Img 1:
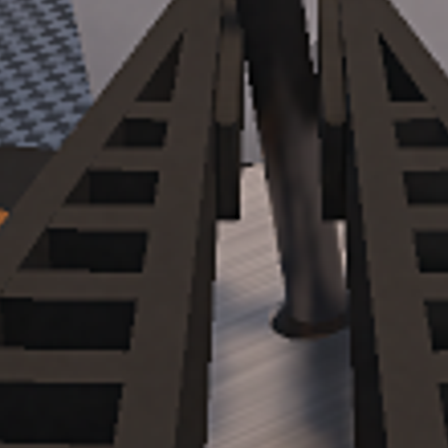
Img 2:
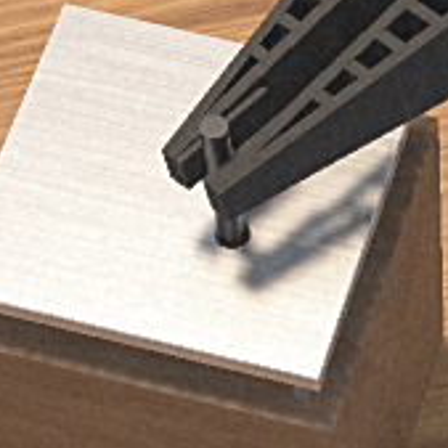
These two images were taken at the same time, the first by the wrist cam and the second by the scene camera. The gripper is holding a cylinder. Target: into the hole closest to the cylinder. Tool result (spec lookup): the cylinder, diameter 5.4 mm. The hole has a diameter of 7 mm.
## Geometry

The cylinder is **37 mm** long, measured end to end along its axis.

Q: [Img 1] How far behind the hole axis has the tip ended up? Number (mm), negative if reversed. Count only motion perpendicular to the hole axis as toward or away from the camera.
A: 0
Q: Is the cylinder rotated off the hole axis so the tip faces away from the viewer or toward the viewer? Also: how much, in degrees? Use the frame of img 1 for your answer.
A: 0.0°
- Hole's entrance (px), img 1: (311, 314)
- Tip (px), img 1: (318, 305)
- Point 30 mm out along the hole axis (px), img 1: (261, 10)
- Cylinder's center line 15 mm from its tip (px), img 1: (294, 159)
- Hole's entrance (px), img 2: (232, 233)
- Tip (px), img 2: (230, 227)
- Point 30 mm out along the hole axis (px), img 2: (219, 151)
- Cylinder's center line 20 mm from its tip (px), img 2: (221, 174)
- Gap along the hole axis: 1 mm
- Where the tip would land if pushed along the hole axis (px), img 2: (230, 230)
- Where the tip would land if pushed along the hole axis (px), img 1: (319, 314)
